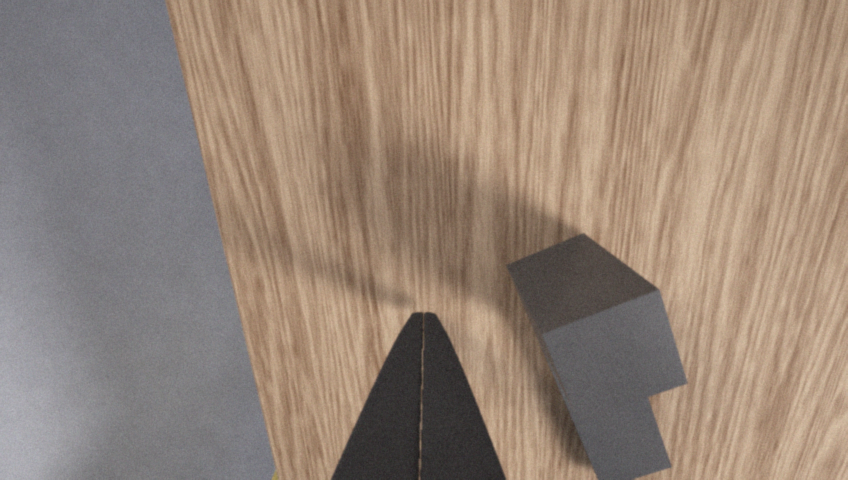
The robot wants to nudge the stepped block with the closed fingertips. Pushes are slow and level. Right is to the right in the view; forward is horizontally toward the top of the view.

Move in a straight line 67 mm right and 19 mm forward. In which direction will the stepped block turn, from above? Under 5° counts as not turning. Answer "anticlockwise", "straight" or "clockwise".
clockwise

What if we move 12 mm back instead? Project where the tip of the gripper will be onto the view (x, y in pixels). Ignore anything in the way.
(423, 340)

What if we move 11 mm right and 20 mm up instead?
(451, 341)

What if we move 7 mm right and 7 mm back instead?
(438, 330)
